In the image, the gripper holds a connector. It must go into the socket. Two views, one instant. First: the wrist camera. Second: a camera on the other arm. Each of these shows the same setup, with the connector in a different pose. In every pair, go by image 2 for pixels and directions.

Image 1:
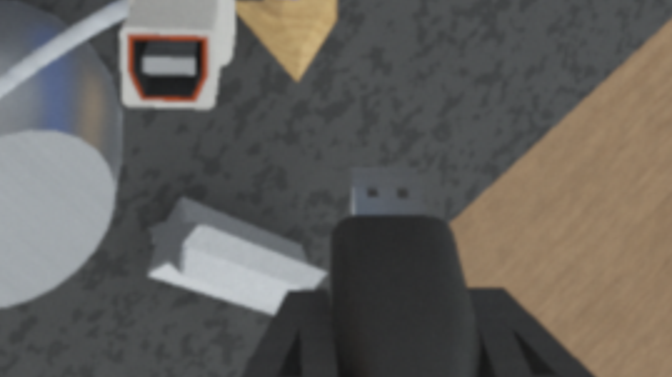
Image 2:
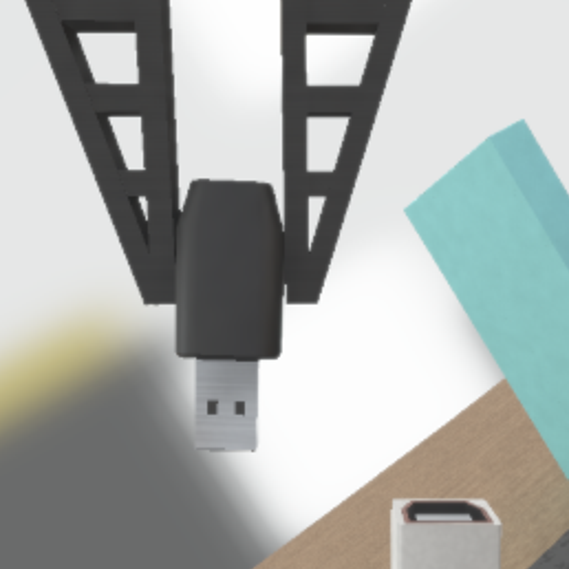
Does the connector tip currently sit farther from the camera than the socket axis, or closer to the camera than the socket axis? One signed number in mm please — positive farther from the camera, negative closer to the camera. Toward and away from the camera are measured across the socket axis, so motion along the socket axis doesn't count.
14.0
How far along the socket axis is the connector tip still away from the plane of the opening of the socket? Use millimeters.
5.1 mm

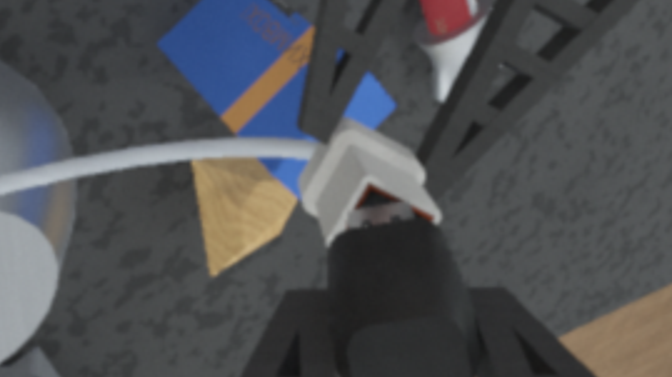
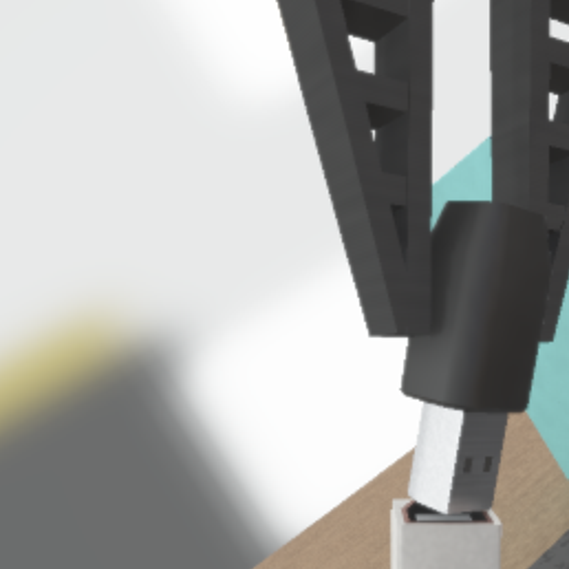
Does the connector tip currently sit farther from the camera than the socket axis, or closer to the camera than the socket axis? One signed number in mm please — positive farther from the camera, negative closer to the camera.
0.2
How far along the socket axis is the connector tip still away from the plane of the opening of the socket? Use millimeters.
0.9 mm

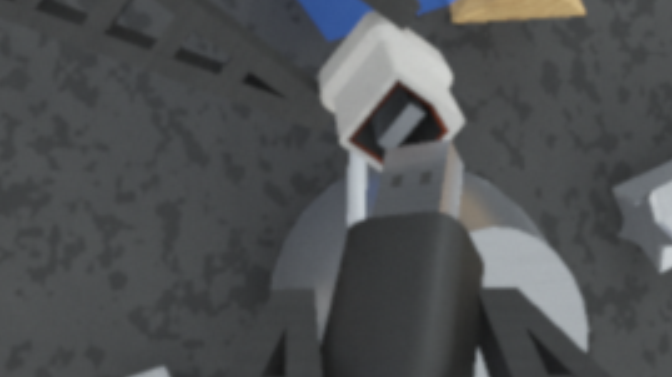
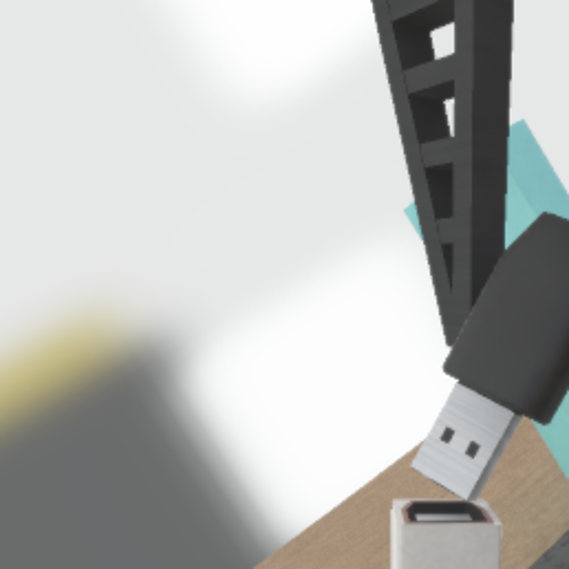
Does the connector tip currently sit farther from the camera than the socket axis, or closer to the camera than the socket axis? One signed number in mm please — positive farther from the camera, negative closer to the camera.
4.6
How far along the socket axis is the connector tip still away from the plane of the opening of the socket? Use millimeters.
2.0 mm

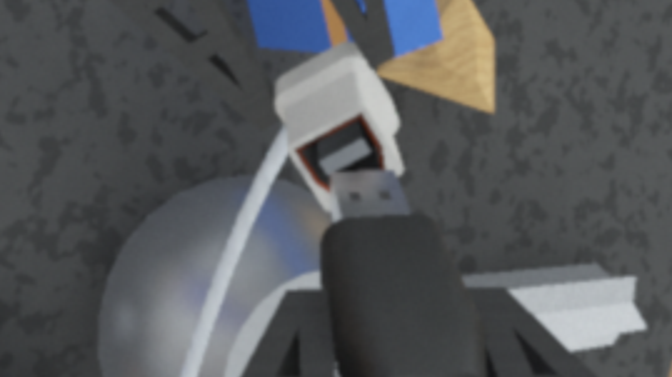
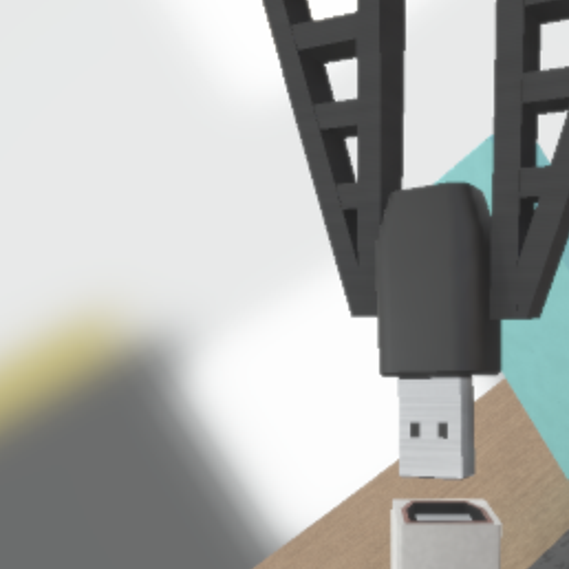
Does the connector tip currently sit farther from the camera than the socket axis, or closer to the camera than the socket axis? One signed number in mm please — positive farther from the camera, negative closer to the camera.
3.7
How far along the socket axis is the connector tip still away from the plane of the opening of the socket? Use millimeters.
3.5 mm
